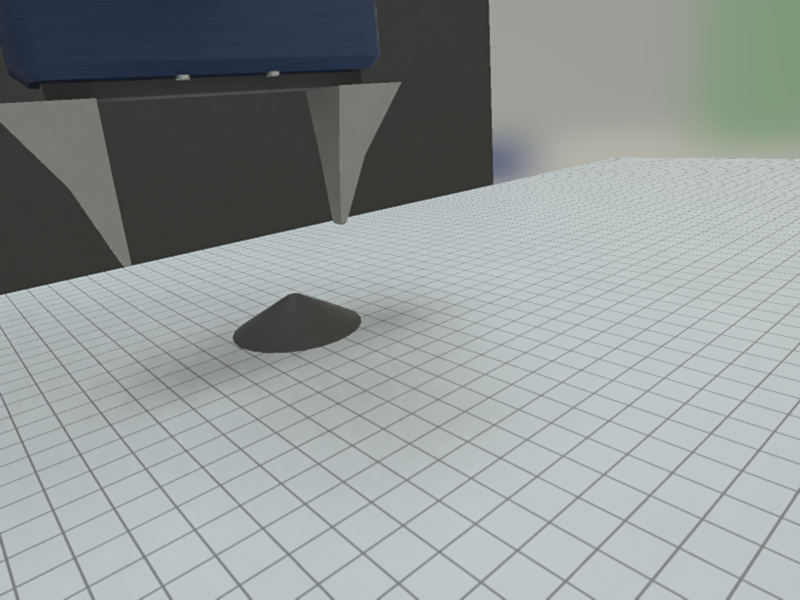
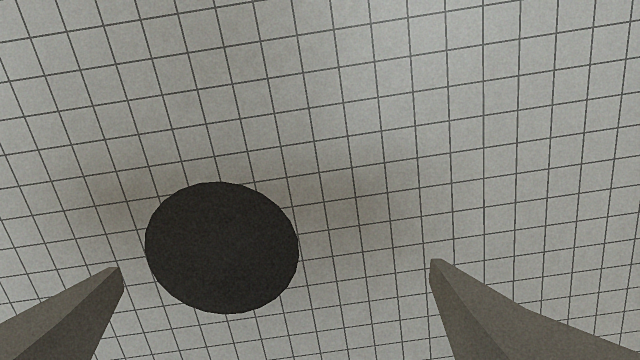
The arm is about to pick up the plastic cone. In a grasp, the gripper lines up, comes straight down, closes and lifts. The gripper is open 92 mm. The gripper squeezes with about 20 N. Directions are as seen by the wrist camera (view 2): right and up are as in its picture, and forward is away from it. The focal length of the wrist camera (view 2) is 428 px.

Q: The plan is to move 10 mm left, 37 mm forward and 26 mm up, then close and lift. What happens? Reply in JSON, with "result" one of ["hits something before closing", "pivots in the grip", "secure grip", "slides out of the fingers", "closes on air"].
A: {"result": "closes on air"}

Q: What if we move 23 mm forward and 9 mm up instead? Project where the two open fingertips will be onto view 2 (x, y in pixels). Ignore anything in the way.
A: [152, 237] and [412, 230]

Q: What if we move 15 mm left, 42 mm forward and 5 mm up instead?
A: [134, 241] and [365, 235]

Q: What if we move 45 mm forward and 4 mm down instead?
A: [173, 261] and [401, 255]

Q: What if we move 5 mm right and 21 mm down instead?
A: [138, 347] and [445, 338]

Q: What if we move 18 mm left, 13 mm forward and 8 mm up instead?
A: [85, 244] and [364, 237]
